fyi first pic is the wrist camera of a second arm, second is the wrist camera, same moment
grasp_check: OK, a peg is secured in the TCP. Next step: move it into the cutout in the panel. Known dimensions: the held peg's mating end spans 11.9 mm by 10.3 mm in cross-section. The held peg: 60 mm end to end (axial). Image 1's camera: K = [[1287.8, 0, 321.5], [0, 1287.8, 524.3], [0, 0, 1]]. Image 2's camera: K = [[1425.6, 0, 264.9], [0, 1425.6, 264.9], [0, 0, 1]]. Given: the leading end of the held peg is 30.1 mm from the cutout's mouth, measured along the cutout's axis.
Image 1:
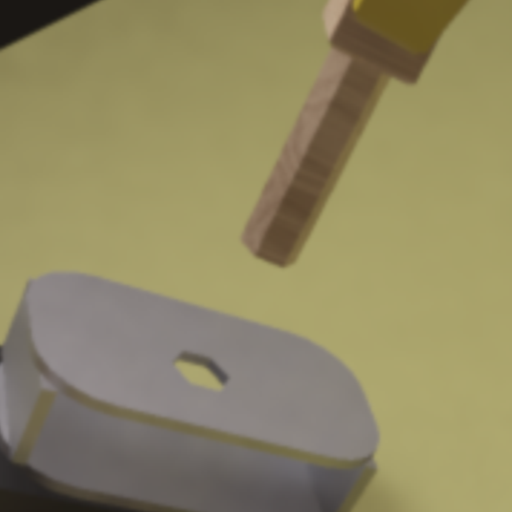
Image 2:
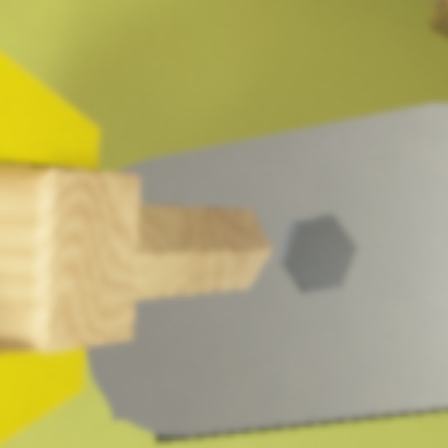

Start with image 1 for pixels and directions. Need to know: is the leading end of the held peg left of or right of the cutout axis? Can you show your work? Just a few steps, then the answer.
Tip at (267, 250), cutout at (201, 370)
Gap along the axis ≈ 30.1 mm
Pushed straight in, it lands at (205, 371)
Its miss has a component of 4.5 px right
Scale that way ≈ 4.94 px/mm
Offset = 4.5 / 4.94 = 0.9 mm
Final answer: right
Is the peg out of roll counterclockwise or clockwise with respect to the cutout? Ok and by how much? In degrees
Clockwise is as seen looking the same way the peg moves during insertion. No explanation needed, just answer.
clockwise, 12°
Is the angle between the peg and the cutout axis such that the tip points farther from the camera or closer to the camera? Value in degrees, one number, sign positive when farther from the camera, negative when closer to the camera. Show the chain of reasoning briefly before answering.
Tip at (267, 250)
30 mm back along its center line: (337, 109)
If it were straight, that would be at (338, 112)
The difference has a component of 2.6 px farther from the camera
At about 1.79 px/mm, that's 2.6 / 1.79 = 1.5 mm
Its tail end leans asin(1.5 / 30) = 3° that way, so its tip points closer to the camera
Final answer: -3
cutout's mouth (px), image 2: (317, 253)
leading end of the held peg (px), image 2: (229, 247)
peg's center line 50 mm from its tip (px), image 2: (23, 253)
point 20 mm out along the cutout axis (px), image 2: (266, 248)
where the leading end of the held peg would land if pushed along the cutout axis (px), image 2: (310, 254)
